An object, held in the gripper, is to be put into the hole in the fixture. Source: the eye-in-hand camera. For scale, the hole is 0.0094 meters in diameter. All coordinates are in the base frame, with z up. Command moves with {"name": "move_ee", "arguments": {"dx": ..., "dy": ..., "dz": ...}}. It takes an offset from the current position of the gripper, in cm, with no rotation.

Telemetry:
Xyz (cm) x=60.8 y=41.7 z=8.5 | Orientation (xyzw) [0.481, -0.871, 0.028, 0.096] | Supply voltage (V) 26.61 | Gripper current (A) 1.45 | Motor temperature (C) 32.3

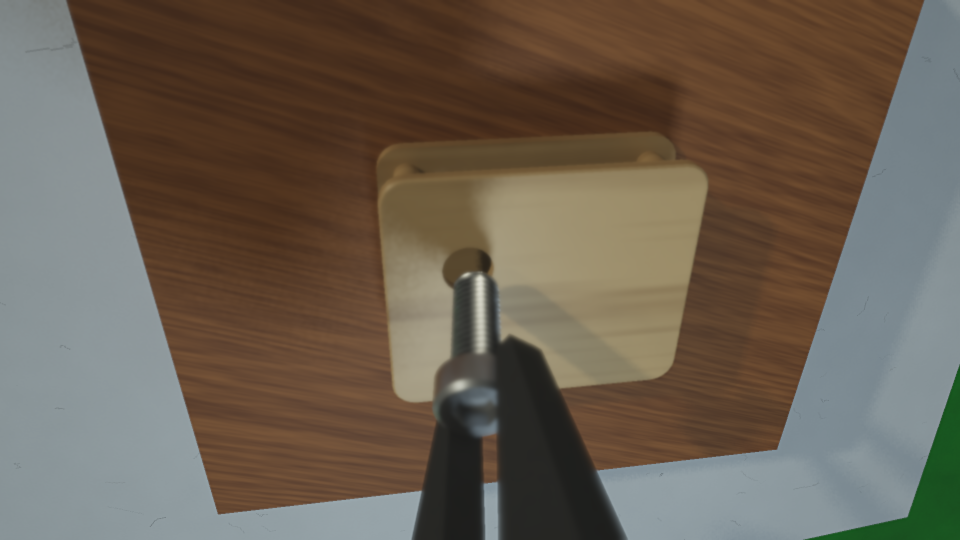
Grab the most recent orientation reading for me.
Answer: [0.481, -0.871, 0.028, 0.096]
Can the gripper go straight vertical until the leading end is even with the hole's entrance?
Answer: {"name": "move_ee", "arguments": {"dx": 0.0, "dy": 0.0, "dz": -0.5}}
